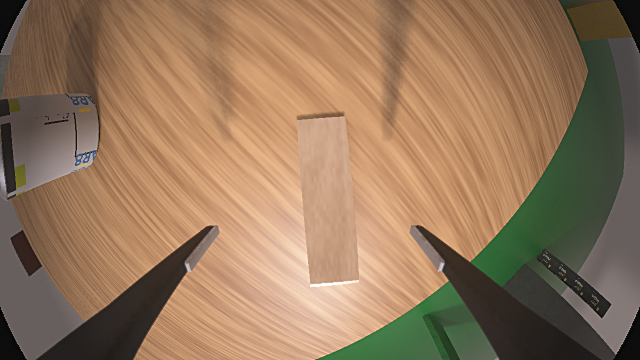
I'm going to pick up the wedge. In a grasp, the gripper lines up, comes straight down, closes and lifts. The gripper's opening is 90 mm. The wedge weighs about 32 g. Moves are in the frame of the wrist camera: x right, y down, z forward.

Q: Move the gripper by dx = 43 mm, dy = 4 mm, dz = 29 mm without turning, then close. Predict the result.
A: A finger hits the wedge on the way in.

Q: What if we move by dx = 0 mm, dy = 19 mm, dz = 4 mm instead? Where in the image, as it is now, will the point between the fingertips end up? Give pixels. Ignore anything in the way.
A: (314, 269)

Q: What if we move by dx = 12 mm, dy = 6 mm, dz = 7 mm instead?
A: (340, 241)

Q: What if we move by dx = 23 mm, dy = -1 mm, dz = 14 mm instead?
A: (361, 222)

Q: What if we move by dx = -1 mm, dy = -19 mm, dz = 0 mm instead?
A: (311, 190)

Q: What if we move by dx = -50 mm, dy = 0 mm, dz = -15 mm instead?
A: (195, 234)

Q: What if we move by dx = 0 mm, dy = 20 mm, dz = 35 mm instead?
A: (316, 249)

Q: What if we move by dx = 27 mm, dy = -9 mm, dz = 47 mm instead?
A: (357, 201)

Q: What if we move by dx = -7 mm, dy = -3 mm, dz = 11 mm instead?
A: (299, 220)
